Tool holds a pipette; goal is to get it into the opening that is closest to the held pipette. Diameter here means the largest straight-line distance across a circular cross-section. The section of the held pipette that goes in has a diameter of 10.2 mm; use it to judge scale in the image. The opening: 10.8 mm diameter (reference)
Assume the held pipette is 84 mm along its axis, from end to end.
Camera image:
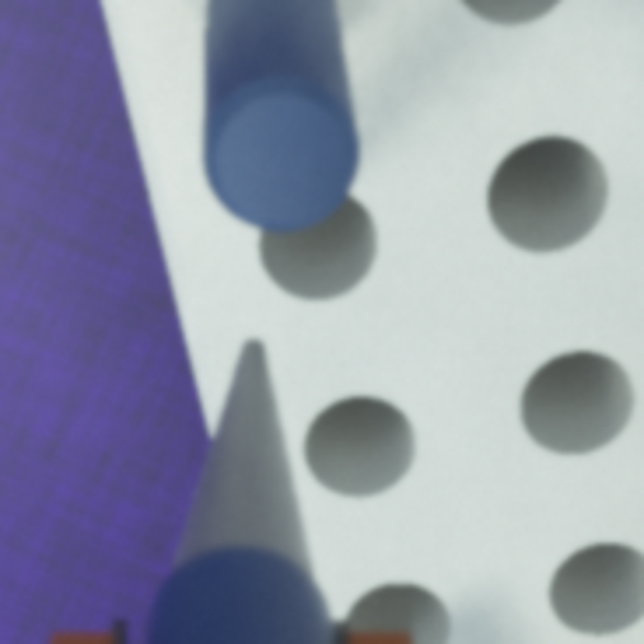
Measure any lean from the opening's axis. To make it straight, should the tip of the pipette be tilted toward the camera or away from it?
The tip should be tilted 4° toward the camera.
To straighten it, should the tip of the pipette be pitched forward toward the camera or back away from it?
The tip should be pitched forward toward the camera.
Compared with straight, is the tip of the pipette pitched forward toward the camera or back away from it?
The tip is pitched back away from the camera.
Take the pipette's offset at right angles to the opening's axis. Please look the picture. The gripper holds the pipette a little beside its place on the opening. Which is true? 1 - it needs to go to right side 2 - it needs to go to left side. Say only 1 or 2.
1
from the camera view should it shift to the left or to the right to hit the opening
to the right
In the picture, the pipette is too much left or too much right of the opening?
Too much left
